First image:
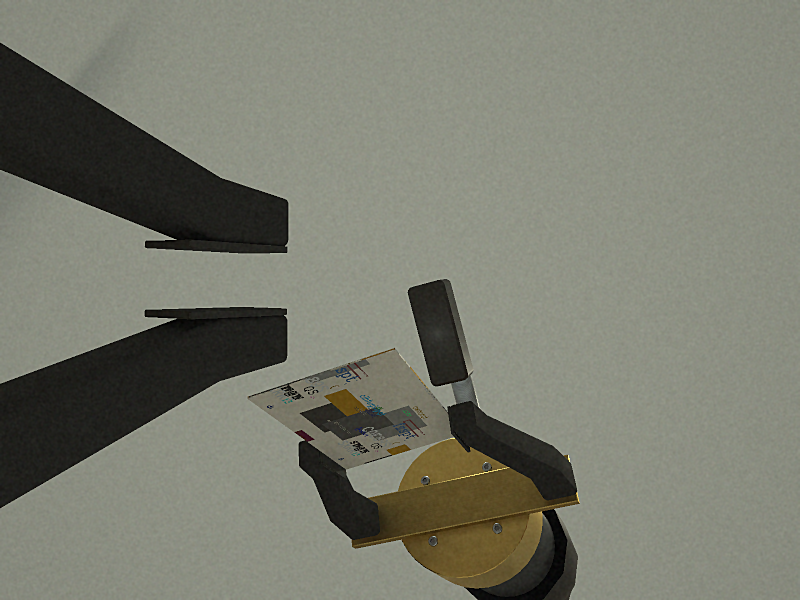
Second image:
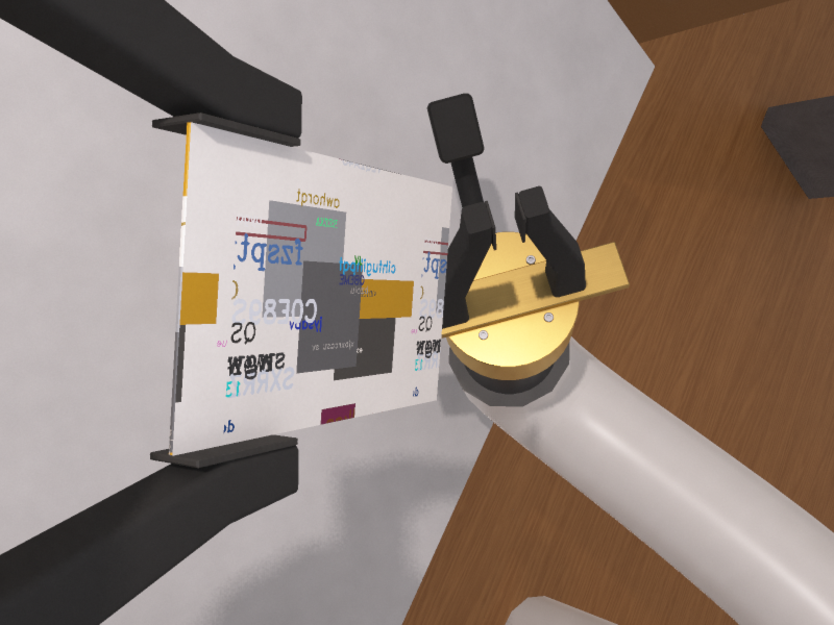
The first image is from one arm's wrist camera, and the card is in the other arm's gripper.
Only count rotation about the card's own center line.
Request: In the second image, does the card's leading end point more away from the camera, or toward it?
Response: Away
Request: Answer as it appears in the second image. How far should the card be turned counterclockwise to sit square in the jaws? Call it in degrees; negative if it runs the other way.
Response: 4.0
